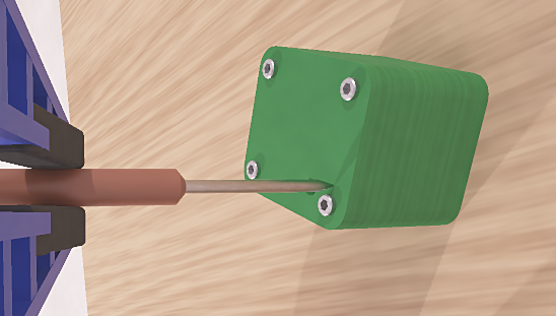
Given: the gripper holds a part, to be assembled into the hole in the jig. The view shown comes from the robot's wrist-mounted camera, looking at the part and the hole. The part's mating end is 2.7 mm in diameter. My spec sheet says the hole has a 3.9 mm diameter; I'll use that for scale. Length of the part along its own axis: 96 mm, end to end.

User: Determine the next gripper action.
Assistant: Tilt the part's back end 6.0° toward the viewer, pivoting on its leading end. Shift the part 8 mm away from the viewer. Then guide it straight in.
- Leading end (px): (333, 185)
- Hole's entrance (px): (309, 186)
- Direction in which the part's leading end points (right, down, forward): [0.94, -0.03, 0.35]
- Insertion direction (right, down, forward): [0.89, -0.03, 0.45]
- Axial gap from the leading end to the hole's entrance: 0 mm
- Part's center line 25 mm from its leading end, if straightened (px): (235, 186)
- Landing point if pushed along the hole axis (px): (334, 185)
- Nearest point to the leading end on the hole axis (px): (309, 186)
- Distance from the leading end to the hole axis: 8 mm
